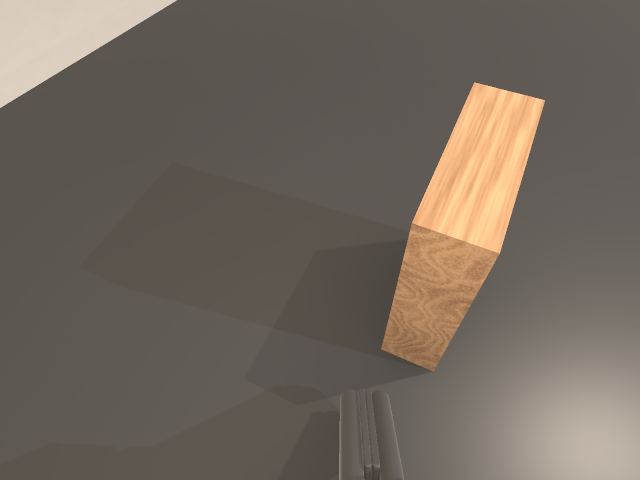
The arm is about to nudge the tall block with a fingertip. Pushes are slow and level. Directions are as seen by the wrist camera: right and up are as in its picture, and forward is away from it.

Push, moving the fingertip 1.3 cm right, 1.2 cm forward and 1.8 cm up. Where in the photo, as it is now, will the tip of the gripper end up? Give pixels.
(406, 339)

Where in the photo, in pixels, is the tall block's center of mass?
(451, 242)

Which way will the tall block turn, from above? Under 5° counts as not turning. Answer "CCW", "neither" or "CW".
neither

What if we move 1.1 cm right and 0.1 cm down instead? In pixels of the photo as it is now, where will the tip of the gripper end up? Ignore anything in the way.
(404, 424)

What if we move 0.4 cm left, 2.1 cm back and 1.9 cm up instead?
(352, 369)

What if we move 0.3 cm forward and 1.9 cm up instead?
(362, 343)
